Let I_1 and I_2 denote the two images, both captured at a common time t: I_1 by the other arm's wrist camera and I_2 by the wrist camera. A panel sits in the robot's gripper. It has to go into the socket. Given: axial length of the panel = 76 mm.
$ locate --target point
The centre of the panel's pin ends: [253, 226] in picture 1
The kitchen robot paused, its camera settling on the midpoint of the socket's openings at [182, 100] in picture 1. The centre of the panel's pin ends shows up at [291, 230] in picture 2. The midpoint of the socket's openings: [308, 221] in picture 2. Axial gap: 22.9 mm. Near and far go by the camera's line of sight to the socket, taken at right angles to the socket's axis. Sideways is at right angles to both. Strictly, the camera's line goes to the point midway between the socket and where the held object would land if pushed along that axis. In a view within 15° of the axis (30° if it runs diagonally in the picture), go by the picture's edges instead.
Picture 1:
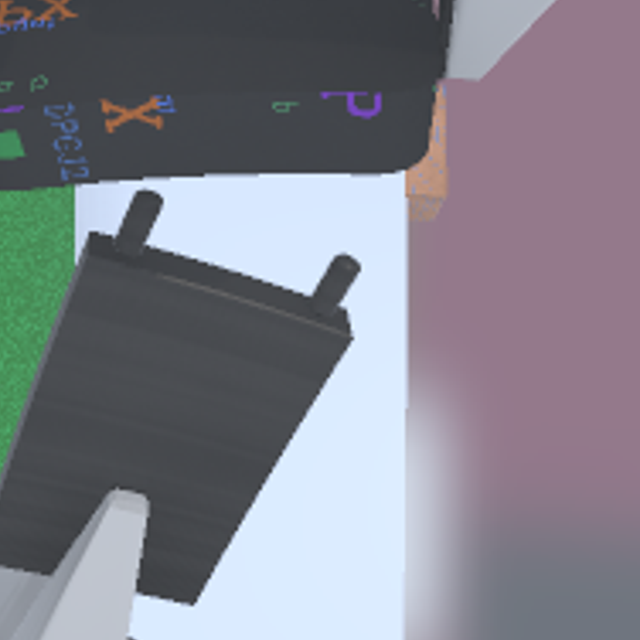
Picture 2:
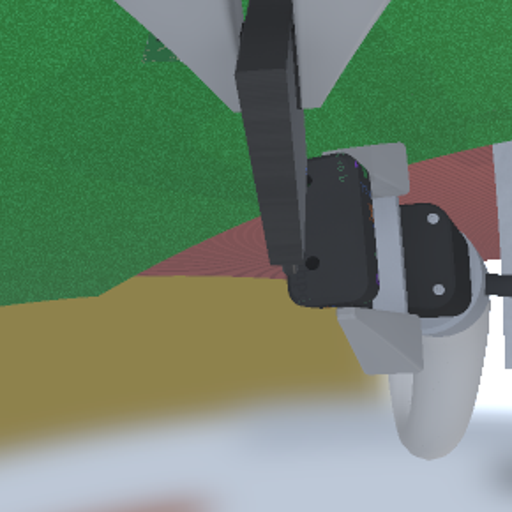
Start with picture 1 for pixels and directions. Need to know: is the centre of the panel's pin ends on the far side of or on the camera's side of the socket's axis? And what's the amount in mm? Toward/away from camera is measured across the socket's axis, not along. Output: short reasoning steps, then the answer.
Picture 1: tip at [253, 226], socket at [182, 100]
Picture 2: tip at [291, 230], socket at [308, 221]
Let g be the gap along the axis, d the offset away from picture 1's camera, and s the offset to the right in picture 1
s ≈ 7.7 mm
In picture 1 it looks 20.4 mm out along the axis: 0.76 g - 0.64 d + 0.02 s = 20.4
In picture 2 it looks 3.1 mm out along the axis: 0.43 g + 0.79 d - 0.43 s = 3.1
Solving: g = 23.0 mm, d = -4.4 mm
Answer: camera's side, 4.4 mm
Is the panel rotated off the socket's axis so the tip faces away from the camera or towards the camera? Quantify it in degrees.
away, 20°
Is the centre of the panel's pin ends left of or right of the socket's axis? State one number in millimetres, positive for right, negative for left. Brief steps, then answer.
Tip at [253, 226], socket at [182, 100]
Gap along the axis ≈ 22.9 mm
Pushed straight in, it lands at [246, 114]
Its miss has a component of 62.5 px right
Scale that way ≈ 8.07 px/mm
Offset = 62.5 / 8.07 = 7.7 mm
Answer: 7.7
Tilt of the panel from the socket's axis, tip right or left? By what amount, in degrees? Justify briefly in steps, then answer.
Tip at [253, 226]
50 mm back along its center line: [133, 466]
If it were straight, that would be at [264, 406]
The difference has a component of 132.8 px left
At about 5.77 px/mm, that's 132.8 / 5.77 = 23.0 mm
Its tail end leans asin(23.0 / 50) = 27° that way, so its tip points right
Answer: right, 27°
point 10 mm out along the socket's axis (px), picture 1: [188, 151]
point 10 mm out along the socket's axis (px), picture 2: [296, 215]
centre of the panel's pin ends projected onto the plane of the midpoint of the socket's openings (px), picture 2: [320, 241]
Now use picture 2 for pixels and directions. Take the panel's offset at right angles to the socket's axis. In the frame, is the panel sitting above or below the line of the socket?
Below
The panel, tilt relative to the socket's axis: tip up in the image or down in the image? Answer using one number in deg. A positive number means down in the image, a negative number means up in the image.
33
